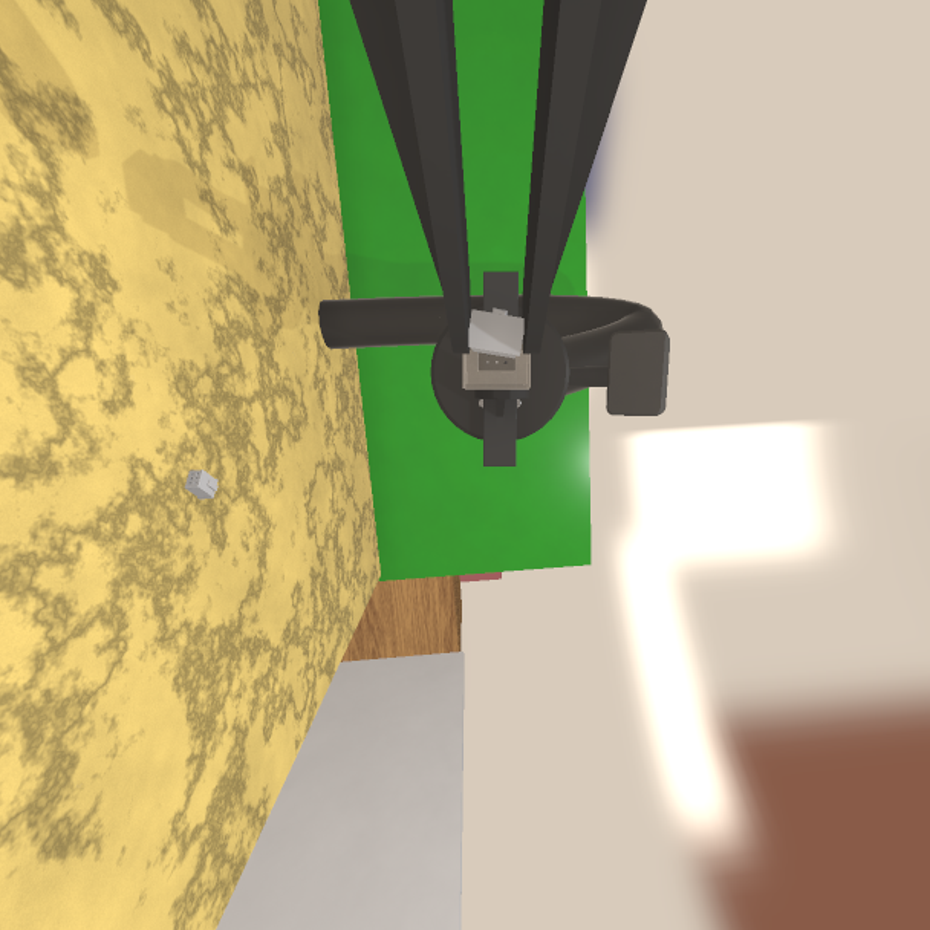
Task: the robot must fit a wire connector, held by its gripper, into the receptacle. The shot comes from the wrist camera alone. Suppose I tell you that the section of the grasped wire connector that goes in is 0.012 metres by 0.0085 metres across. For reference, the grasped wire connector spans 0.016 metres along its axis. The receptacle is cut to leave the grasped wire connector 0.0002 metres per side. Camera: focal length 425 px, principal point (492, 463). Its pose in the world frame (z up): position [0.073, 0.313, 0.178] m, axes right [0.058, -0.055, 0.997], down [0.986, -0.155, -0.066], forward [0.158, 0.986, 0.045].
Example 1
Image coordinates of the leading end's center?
(496, 339)
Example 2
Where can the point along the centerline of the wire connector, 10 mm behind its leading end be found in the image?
(496, 335)
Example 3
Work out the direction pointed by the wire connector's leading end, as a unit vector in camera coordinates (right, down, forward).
[0.01, -0.18, 0.98]
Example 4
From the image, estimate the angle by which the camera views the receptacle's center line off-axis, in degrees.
4.9
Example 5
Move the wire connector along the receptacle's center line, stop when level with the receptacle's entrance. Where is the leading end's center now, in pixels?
(496, 347)
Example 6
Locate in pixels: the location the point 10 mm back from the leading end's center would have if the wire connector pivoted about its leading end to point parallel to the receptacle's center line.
(496, 335)
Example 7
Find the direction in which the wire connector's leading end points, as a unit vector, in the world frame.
[-0.02, 1.00, 0.07]
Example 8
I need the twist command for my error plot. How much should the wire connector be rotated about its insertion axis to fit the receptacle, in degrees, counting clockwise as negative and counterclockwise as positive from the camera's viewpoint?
9.1°
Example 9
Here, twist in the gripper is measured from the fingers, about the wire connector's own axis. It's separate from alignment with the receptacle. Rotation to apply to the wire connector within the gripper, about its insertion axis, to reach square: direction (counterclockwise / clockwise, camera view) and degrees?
counterclockwise, 9.1°
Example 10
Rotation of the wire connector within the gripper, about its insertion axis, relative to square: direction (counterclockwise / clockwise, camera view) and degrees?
clockwise, 9.1°
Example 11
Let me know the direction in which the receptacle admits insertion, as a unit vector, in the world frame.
[0.00, 1.00, 0.07]
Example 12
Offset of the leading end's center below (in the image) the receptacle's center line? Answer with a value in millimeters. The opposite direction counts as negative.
-3
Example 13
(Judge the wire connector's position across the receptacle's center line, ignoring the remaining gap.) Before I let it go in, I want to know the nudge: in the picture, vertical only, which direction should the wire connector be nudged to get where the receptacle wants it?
Down
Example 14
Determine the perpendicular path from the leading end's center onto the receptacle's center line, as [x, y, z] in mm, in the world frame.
[3.1, 0.0, -0.1]
